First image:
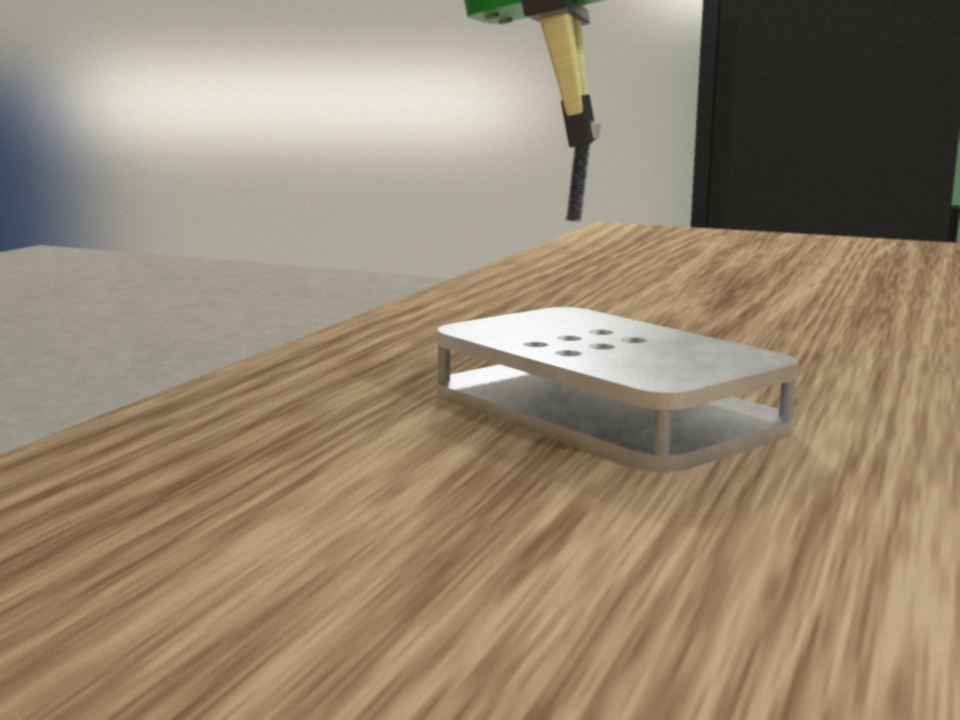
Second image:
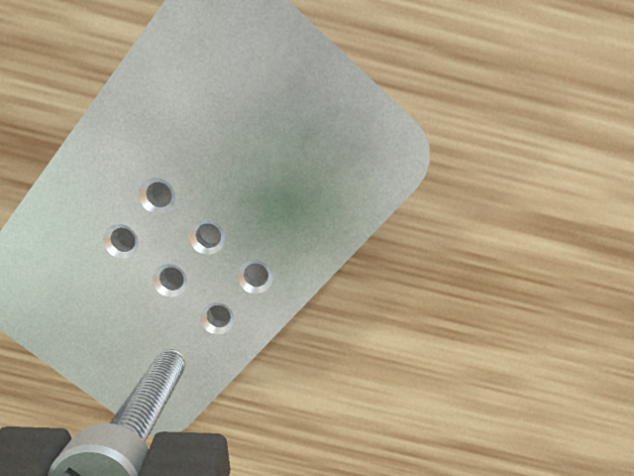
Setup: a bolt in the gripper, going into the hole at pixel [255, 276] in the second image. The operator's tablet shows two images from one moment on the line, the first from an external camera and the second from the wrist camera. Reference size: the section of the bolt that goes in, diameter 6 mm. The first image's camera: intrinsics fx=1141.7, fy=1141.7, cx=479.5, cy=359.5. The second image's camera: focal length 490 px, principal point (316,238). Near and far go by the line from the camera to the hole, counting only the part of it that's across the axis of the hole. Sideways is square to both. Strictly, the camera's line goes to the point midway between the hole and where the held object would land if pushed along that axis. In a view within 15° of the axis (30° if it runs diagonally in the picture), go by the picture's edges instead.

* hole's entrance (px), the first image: (568,353)
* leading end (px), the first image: (573,220)
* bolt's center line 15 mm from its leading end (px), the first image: (578,179)
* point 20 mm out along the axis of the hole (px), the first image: (569,299)
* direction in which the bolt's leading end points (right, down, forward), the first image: [-0.09, 0.94, 0.32]
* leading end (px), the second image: (170,362)
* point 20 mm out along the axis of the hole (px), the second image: (241,305)
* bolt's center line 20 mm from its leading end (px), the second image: (135,419)
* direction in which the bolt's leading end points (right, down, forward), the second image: [-0.02, -0.18, 0.98]
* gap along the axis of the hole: 0.0477 m
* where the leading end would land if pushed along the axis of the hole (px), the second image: (225,277)
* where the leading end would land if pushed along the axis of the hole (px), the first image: (569,348)

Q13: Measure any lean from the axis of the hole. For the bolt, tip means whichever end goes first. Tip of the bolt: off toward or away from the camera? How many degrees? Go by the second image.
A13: Away, 6°

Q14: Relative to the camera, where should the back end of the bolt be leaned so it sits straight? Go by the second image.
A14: Away from the camera

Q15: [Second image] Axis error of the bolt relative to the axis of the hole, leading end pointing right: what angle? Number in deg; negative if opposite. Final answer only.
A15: -1

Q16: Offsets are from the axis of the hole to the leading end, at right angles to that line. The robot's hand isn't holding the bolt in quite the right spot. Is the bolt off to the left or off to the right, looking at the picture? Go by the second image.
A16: It's off to the left.

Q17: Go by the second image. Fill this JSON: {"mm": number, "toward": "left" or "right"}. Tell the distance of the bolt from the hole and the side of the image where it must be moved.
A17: {"mm": 7.3, "toward": "right"}

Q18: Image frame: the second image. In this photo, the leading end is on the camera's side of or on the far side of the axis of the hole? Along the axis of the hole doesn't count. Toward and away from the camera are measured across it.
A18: far side

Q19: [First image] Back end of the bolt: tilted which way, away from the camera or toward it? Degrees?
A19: Toward the camera, 4°

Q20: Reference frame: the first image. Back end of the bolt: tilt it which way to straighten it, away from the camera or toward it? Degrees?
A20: Away from the camera, 4°

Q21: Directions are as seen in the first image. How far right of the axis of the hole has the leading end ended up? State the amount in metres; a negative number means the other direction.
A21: 0.0005
